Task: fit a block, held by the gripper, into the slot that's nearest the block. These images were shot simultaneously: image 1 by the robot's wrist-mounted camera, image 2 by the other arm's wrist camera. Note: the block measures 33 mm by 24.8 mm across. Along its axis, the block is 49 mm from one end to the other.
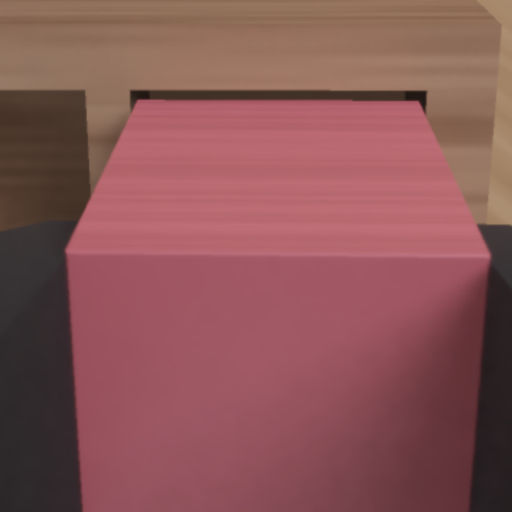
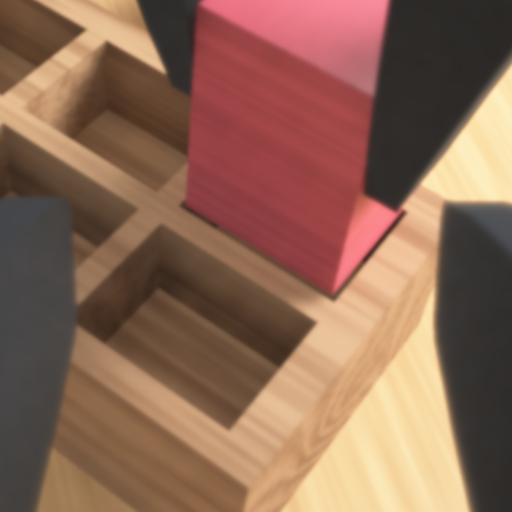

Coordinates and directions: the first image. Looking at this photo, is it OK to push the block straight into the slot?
Yes. It's lined up and straight, so push it straight in.
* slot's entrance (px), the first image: [276, 197]
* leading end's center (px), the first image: [276, 199]
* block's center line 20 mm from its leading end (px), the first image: [275, 262]
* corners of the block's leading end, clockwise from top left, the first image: [137, 99], [418, 100], [407, 294], [144, 291]
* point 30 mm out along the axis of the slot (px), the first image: [277, 298]
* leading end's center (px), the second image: [293, 208]
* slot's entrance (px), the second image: [294, 209]
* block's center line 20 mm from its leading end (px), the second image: [307, 136]
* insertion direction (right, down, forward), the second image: [-0.06, 0.63, 0.77]
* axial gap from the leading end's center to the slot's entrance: 0 mm
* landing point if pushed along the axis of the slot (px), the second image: [293, 209]
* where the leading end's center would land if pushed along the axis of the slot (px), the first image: [276, 198]
